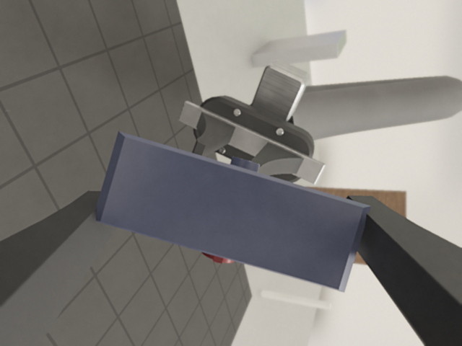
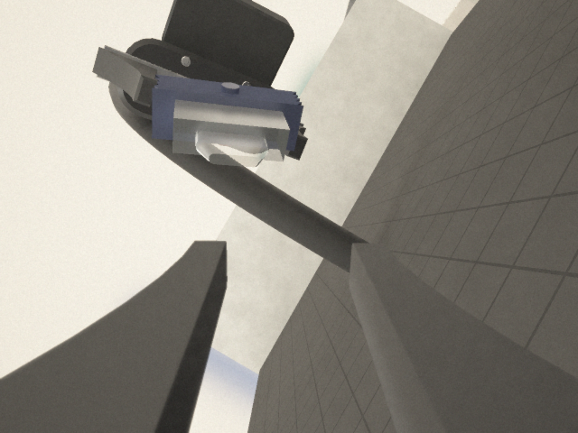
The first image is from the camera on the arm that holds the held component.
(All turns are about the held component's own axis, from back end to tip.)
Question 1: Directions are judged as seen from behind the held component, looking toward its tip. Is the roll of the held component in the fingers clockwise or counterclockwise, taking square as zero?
clockwise

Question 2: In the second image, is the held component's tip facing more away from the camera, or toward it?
toward

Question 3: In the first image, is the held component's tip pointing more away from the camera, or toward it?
away

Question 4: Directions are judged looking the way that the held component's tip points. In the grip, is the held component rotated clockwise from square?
yes

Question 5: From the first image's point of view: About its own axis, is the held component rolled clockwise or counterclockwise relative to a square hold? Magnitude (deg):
clockwise, 15 deg
